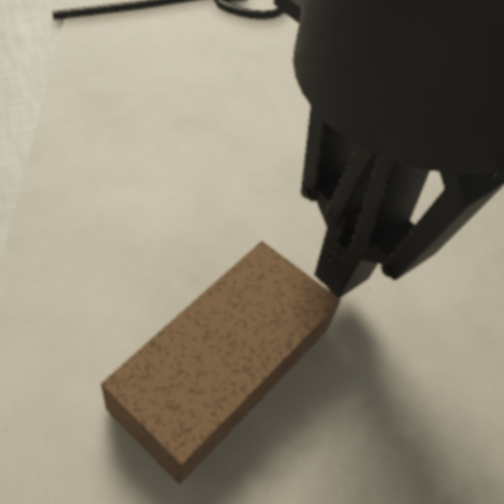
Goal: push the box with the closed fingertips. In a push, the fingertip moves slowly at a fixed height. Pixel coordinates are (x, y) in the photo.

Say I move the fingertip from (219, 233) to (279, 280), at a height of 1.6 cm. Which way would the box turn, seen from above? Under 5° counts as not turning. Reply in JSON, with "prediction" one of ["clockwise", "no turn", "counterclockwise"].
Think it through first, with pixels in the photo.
In the photo, it goes mostly right.
The center of mass is at (223, 354).
The push's line passes above the center of mass.
Pushing right, above the center of mass, turns it clockwise.
Answer: {"prediction": "clockwise"}
